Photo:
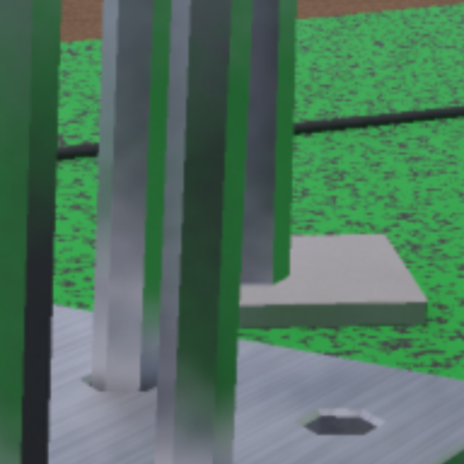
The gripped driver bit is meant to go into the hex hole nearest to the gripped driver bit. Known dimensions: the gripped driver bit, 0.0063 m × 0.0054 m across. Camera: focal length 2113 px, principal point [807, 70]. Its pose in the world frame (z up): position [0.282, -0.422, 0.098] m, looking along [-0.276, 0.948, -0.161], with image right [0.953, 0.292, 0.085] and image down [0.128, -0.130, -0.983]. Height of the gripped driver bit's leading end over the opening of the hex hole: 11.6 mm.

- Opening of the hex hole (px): [340, 421]
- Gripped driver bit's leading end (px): [256, 279]
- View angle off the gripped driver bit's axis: 72°
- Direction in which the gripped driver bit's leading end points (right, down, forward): [-0.07, 0.98, 0.20]
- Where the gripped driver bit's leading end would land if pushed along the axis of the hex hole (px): [251, 394]
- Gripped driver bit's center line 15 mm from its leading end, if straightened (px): [263, 126]

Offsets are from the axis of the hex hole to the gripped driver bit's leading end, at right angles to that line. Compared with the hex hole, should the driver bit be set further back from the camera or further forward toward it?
Further forward

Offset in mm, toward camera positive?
-7.8 mm

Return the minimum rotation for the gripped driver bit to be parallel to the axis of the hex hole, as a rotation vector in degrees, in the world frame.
[-2, 0, 0]

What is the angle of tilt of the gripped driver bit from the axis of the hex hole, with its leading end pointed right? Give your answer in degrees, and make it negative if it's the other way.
1

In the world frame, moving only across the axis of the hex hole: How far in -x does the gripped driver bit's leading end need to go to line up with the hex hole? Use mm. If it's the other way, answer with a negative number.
-11.2

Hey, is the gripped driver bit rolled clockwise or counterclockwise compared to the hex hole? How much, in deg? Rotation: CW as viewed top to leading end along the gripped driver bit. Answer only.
0°

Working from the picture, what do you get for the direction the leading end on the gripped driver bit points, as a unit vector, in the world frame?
[0.00, 0.04, -1.00]

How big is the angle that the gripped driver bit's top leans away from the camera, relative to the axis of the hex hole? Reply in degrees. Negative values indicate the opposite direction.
-2

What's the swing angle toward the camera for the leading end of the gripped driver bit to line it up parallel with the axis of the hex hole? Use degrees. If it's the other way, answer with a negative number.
2

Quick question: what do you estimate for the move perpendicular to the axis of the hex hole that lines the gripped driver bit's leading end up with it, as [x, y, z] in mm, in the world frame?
[11.2, -2.6, 0.0]

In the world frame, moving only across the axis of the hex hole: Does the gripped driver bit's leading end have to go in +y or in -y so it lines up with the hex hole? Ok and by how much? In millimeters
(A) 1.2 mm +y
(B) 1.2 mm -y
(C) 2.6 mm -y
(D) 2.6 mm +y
C
